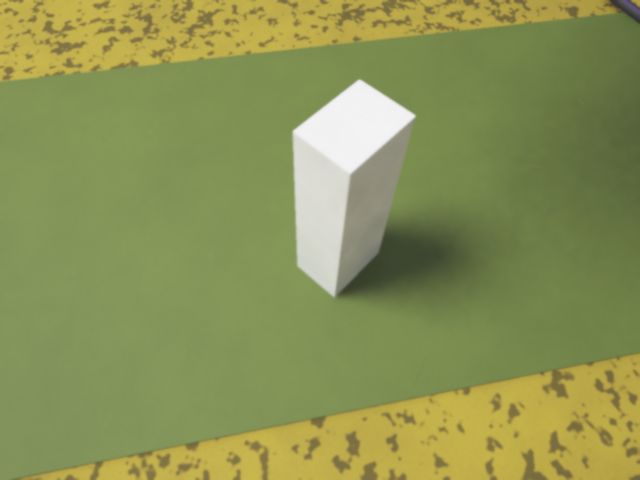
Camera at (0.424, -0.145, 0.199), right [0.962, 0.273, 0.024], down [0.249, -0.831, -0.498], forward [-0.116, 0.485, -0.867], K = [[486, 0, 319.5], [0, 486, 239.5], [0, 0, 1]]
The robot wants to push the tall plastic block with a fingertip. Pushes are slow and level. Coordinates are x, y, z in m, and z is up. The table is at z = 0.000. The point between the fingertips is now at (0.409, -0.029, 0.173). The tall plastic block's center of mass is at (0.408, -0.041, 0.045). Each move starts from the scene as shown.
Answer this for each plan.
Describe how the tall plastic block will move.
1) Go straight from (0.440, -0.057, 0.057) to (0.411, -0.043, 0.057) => It starts to tip over.
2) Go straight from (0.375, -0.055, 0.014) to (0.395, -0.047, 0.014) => It slides along with almost no turn.
